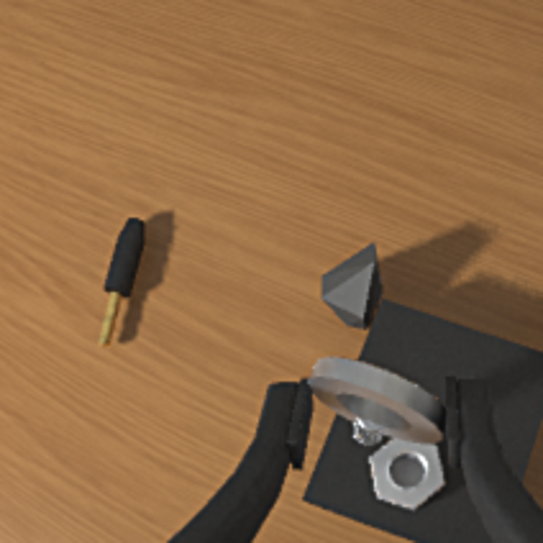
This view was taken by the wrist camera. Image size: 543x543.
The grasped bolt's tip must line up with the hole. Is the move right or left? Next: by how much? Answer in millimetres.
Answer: Right, 9 mm
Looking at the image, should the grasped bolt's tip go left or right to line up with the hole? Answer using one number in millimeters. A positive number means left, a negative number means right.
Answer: -9
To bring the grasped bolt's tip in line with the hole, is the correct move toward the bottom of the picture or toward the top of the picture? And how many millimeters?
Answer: Down, 9 mm
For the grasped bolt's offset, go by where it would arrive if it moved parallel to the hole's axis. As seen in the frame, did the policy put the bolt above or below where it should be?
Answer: Above
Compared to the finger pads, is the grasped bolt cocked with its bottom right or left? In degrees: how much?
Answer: Left, 9°
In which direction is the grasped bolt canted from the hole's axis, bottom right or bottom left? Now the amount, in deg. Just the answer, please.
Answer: Left, 7°
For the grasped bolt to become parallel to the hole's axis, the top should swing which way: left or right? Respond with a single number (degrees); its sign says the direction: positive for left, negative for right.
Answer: 7
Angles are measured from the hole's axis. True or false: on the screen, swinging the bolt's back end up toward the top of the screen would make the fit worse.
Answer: True
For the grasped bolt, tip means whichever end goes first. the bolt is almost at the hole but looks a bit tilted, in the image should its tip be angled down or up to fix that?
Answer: its tip should be angled up.
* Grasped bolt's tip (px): (369, 429)
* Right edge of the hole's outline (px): (424, 470)
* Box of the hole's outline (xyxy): [389, 453, 424, 487]
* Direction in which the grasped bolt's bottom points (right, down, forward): [-0.15, 0.51, 0.85]
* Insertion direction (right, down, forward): [-0.03, 0.46, 0.89]
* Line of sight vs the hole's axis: 6°
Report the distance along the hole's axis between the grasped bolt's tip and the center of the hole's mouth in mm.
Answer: Can't tell exactly from nearly end-on: about 8 to 28 mm. A look from the side would help.
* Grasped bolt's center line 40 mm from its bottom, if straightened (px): (357, 394)
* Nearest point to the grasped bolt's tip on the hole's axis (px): (406, 465)
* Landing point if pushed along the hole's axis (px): (371, 436)
